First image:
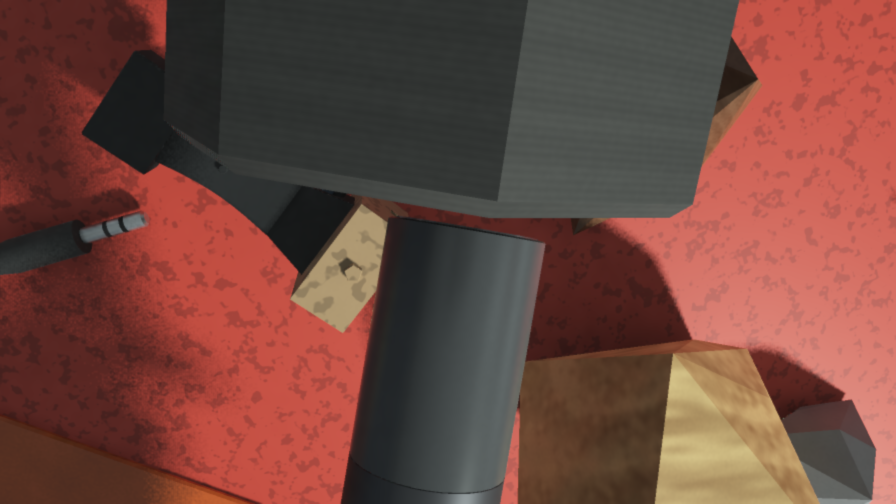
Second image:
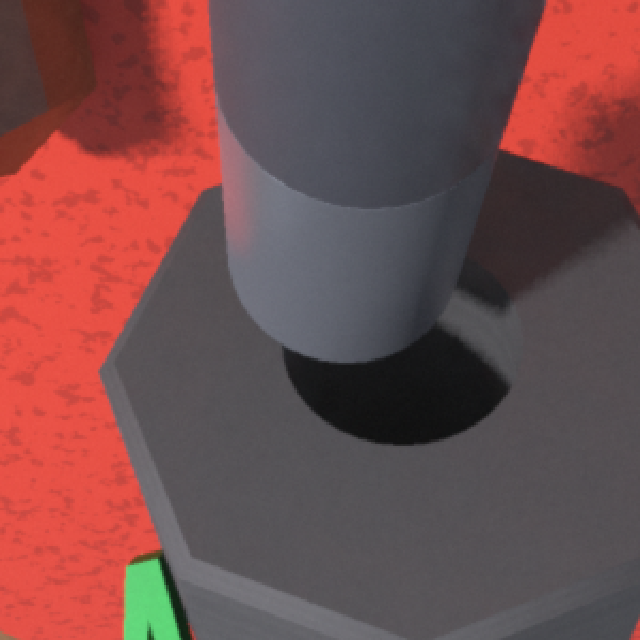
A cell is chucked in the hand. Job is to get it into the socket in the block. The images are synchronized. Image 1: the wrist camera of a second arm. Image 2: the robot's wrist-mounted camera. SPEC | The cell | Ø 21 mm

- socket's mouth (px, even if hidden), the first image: (440, 163)
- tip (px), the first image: (467, 227)
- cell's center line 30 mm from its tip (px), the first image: (429, 449)
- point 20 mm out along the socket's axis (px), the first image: (421, 315)
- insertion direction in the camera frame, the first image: [0.13, -0.96, -0.25]
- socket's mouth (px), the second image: (402, 339)
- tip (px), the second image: (344, 253)
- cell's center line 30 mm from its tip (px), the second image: (364, 80)
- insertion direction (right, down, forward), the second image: [-0.01, 0.42, 0.91]
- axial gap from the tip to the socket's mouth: 8.6 mm
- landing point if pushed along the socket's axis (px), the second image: (347, 307)
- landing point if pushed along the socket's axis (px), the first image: (476, 163)
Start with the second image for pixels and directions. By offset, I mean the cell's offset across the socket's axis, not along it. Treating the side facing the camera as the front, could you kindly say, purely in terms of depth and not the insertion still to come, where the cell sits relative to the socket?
Behind it
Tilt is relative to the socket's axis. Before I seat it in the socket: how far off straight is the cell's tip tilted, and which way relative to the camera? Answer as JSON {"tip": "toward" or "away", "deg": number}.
{"tip": "away", "deg": 12.4}
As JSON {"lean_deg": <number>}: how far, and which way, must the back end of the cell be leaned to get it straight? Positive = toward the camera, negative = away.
{"lean_deg": -12.4}
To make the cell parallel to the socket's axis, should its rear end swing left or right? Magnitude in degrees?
left, 4.3°
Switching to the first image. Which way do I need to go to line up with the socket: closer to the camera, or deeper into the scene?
Closer to the camera.
